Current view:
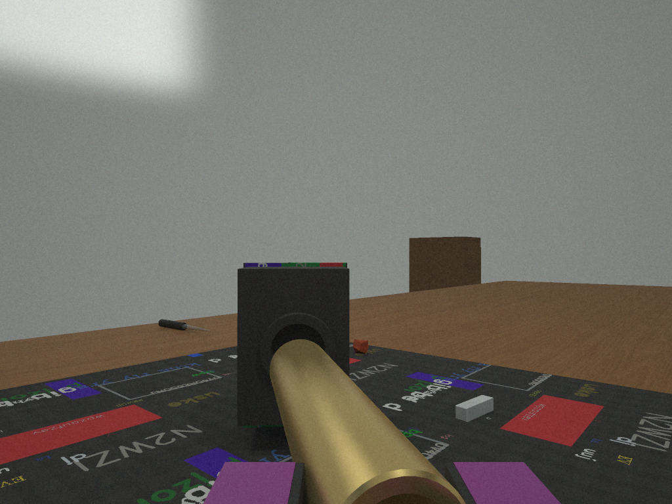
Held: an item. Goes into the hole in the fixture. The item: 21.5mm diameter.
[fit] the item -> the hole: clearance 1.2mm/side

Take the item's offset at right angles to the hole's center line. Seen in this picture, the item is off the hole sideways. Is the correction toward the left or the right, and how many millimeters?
Toward the left, 1.2 mm
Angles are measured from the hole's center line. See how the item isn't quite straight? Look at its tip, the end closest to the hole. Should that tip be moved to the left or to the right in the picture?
Right
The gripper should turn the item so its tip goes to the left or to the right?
So the tip goes to the right.
